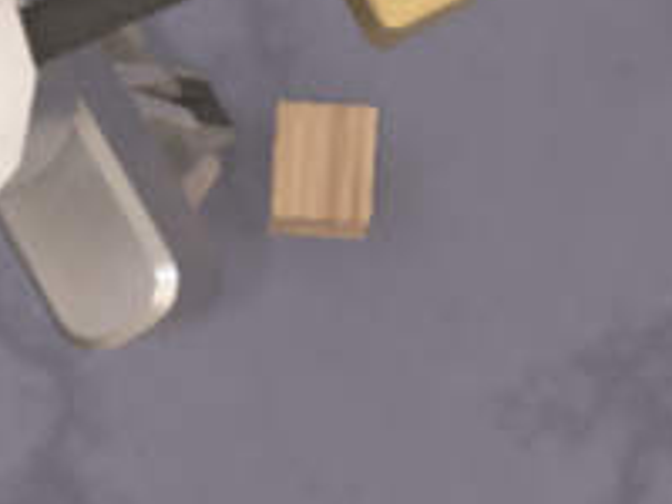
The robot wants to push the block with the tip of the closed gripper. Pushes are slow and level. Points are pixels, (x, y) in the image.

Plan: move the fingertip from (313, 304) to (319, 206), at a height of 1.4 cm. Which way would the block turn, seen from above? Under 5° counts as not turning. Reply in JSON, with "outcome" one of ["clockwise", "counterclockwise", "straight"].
{"outcome": "straight"}
